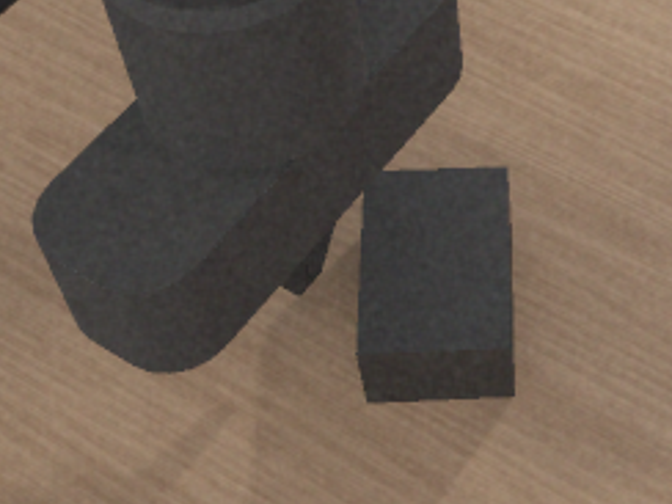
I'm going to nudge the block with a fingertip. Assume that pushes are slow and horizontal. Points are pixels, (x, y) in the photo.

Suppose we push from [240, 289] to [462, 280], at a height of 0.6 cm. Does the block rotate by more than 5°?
Yes
